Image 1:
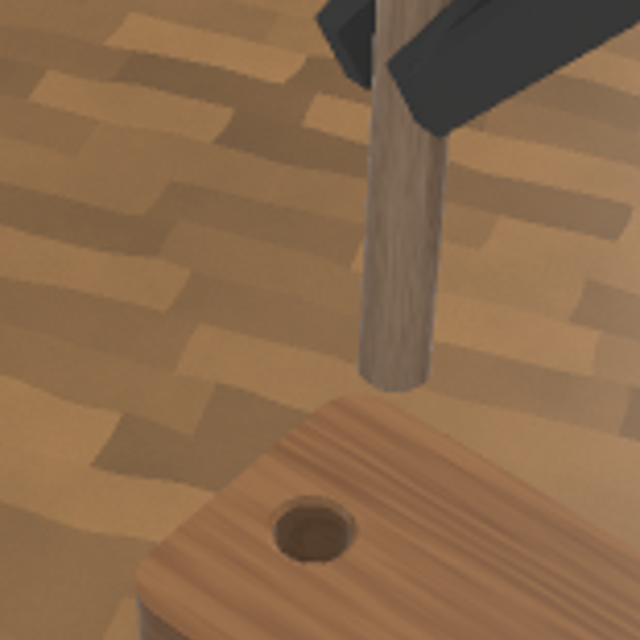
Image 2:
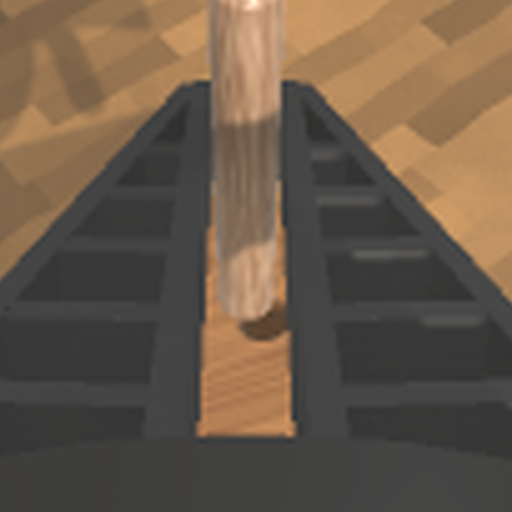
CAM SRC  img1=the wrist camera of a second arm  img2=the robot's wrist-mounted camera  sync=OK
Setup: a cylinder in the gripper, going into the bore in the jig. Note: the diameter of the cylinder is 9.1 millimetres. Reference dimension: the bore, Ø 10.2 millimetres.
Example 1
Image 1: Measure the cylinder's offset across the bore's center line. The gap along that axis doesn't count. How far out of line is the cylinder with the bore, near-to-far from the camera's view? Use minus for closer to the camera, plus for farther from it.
+7 mm
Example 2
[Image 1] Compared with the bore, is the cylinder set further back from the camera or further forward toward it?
Further back
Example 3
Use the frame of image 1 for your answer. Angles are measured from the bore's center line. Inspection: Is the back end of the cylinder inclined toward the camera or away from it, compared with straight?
The back end is inclined 8° away from the camera.
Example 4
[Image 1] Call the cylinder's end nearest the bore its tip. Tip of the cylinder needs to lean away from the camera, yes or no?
Yes
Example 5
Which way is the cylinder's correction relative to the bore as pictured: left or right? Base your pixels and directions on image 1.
Left
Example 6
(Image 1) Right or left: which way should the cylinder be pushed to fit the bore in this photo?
It should be pushed to the left.
